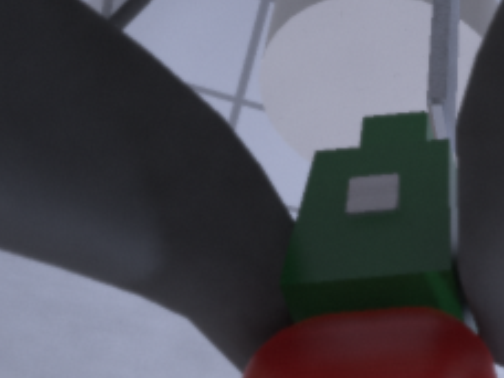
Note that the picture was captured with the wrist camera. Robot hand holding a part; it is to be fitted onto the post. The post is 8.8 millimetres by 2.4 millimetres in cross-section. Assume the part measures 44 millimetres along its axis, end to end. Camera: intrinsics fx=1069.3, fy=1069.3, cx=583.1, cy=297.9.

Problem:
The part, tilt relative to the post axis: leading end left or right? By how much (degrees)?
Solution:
0 deg
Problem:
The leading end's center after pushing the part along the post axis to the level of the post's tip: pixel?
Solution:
(412, 98)
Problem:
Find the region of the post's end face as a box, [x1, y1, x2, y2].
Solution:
[432, 104, 449, 155]
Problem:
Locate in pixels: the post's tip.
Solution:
(440, 130)
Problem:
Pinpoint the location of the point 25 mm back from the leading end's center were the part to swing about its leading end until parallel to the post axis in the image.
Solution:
(393, 346)
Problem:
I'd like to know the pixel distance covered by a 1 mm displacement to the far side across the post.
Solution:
6.6
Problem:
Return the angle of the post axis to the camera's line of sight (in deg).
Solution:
41 deg
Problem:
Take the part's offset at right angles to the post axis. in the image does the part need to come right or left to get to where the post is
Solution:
right
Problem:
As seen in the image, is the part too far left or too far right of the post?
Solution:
Too far left
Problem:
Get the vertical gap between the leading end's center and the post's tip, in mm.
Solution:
10.2 mm
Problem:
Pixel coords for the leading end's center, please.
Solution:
(407, 159)
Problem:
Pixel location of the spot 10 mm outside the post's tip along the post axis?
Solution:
(438, 190)
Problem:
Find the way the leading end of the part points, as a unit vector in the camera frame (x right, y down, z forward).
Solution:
[-0.06, -0.76, 0.65]
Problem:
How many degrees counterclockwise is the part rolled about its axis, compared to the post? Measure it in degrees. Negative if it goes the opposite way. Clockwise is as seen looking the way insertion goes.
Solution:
2
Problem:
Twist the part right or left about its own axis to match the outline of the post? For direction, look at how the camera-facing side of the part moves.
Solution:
Right
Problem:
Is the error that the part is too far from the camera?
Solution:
No
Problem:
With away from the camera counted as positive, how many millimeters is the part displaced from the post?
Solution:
-4.4 mm
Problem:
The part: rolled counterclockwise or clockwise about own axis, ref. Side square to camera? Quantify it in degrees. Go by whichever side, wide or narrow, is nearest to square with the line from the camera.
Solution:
Counterclockwise, 14 deg
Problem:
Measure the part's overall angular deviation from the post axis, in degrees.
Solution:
0 deg
